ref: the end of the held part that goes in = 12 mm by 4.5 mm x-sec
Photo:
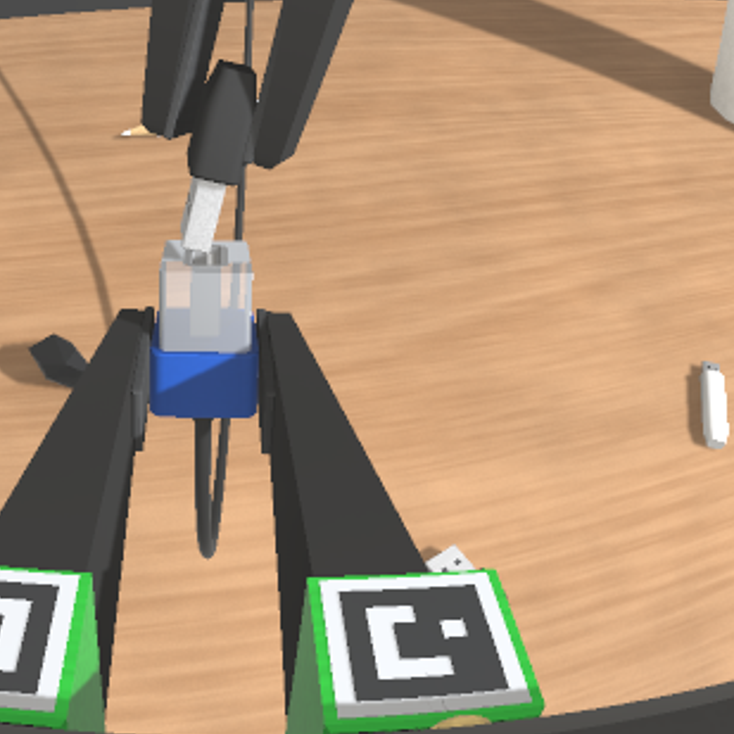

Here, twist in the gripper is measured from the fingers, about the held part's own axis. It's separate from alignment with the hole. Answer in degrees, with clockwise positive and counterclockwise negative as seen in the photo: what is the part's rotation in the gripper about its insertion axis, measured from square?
-21°
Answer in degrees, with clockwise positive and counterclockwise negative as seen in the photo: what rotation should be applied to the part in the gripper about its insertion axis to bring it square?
+21°
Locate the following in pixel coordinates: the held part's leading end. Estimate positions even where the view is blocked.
(194, 239)
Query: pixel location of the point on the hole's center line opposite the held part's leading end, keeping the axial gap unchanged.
(206, 237)
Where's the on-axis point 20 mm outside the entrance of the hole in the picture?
(208, 135)
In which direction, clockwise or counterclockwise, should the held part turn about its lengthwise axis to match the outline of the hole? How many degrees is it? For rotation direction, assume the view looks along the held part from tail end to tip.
clockwise, 4°
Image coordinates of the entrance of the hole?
(206, 255)
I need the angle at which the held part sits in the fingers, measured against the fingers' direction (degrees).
0°
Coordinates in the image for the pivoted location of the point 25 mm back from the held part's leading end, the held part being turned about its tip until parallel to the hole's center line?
(196, 86)
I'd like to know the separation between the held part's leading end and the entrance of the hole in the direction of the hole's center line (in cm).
0.30 cm
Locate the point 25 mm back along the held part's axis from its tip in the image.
(230, 92)
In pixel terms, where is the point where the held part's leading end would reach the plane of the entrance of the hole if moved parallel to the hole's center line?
(193, 256)
